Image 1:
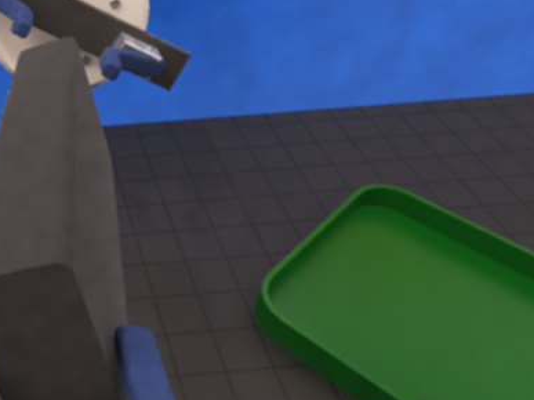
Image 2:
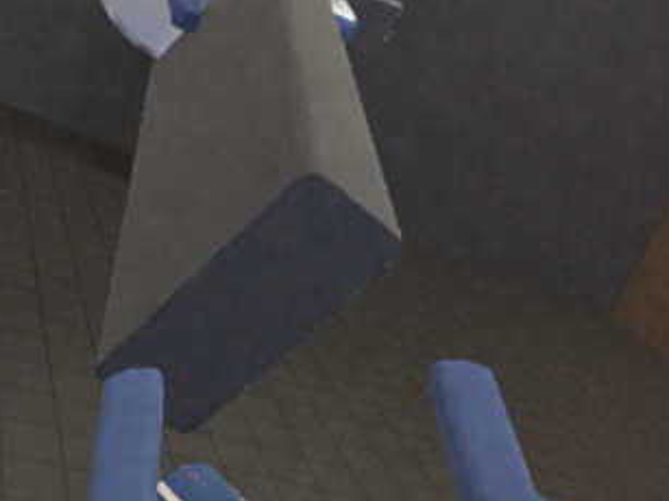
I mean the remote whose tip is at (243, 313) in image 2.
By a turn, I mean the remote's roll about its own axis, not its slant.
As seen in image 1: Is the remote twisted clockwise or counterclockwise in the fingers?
Counterclockwise

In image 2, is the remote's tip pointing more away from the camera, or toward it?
Toward

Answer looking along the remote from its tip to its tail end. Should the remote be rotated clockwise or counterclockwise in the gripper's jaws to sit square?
Counterclockwise
